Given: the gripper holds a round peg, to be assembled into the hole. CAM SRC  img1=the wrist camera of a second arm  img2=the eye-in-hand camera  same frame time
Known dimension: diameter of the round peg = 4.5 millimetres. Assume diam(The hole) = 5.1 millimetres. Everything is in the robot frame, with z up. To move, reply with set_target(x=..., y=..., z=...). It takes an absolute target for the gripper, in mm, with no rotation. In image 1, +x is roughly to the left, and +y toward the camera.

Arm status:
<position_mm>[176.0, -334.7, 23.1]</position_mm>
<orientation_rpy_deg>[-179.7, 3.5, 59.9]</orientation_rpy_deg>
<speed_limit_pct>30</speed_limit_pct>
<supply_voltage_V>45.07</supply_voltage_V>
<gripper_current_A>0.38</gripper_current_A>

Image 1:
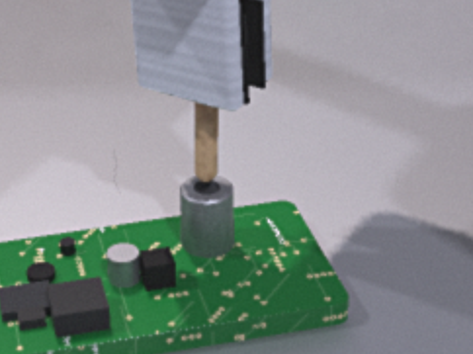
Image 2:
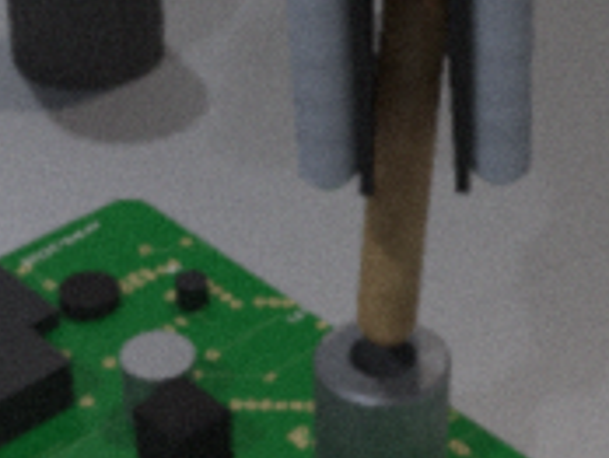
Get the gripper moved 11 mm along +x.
set_target(x=187.0, y=-334.7, z=23.1)
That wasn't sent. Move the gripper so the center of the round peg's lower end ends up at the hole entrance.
set_target(x=175.9, y=-334.5, z=21.6)
